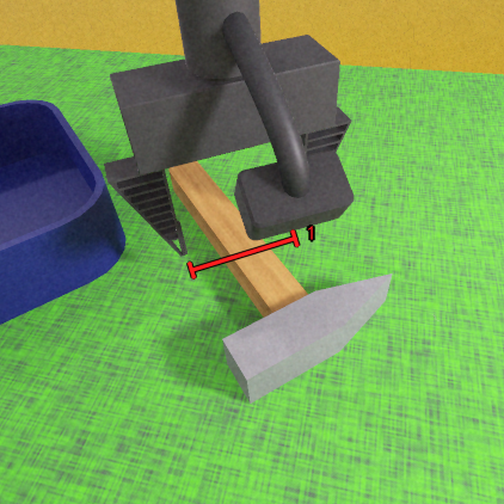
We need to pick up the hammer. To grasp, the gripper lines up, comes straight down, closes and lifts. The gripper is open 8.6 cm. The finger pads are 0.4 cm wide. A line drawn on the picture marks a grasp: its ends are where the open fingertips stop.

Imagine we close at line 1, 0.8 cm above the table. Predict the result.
It swings in the fingers, since they grip too far from its center of mass.
